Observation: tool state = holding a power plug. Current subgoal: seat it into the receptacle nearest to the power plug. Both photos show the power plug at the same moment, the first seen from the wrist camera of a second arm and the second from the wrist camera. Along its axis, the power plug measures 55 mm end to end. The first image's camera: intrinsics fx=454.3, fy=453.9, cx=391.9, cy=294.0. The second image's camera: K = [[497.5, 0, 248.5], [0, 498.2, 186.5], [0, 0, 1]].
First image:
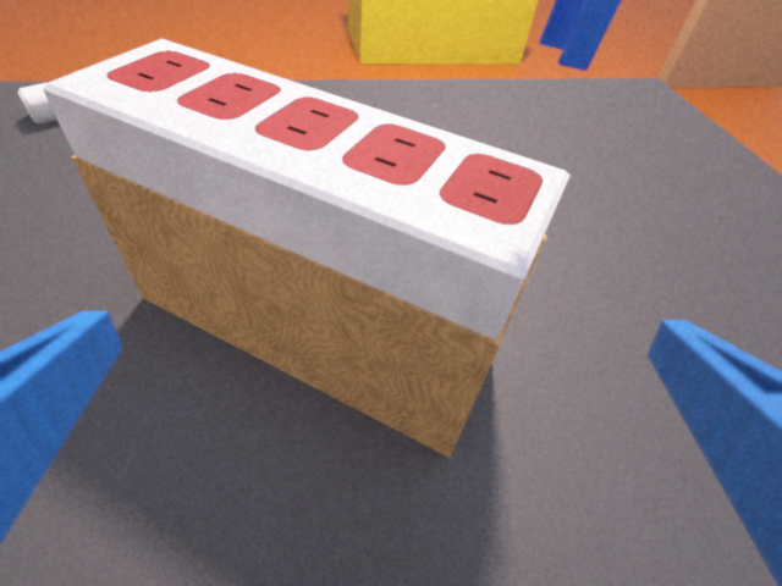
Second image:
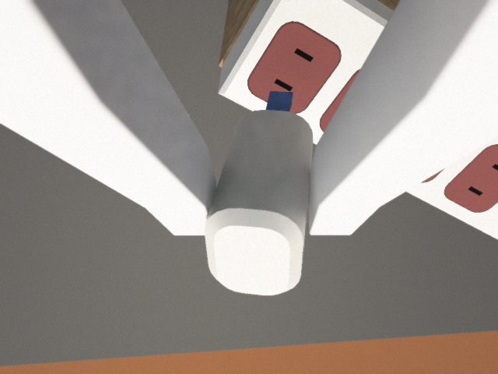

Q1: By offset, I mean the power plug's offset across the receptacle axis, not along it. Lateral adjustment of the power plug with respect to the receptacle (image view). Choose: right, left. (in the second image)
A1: Right
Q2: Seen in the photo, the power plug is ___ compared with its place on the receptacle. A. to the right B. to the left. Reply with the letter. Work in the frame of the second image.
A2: B
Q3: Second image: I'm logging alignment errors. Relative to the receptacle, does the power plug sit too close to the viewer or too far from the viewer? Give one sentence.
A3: It sits too close to the viewer.
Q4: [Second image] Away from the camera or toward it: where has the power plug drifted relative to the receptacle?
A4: Toward it
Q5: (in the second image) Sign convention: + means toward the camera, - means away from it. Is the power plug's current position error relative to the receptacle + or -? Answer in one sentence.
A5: The error is +.
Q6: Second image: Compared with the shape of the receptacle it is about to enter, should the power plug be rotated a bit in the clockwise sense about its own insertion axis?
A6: Yes
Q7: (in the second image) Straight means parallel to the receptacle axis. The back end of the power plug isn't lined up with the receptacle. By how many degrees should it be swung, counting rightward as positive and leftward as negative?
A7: +8°
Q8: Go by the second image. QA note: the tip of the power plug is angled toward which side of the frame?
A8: Right
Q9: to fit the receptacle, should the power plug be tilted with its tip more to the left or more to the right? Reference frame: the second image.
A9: left
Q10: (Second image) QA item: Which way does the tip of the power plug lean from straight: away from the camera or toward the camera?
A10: The tip leans 2° toward the camera.
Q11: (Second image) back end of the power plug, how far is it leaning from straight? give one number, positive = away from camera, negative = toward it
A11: +2°
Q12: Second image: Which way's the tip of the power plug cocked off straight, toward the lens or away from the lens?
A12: Toward
